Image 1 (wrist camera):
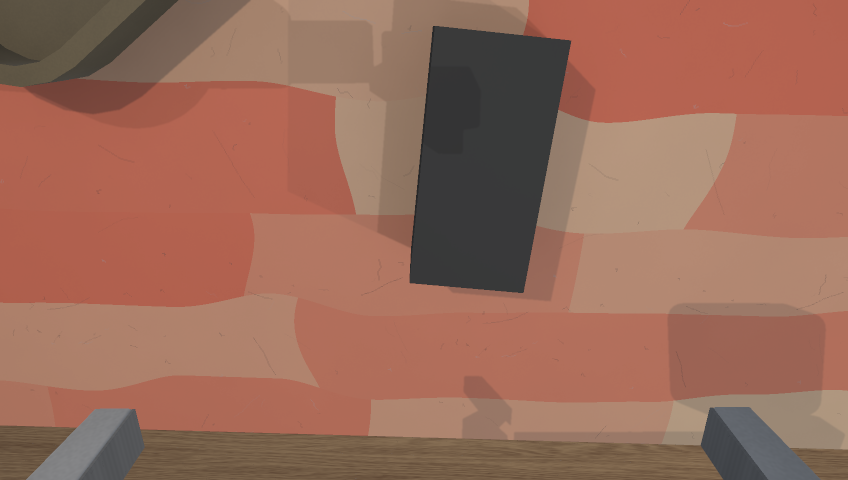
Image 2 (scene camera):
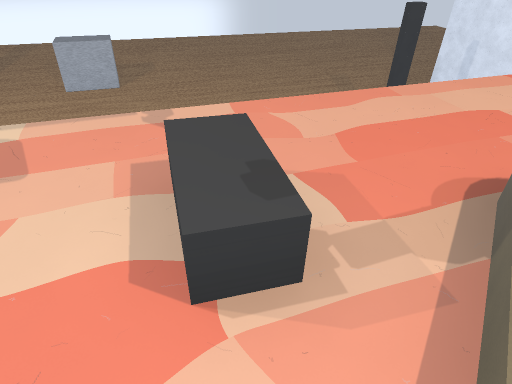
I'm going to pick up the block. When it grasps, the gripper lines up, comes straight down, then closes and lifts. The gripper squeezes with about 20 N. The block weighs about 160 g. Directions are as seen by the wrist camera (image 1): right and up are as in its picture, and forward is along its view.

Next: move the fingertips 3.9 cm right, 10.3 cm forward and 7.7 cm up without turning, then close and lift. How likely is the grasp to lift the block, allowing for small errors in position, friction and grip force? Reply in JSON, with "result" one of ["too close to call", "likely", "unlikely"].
{"result": "likely"}
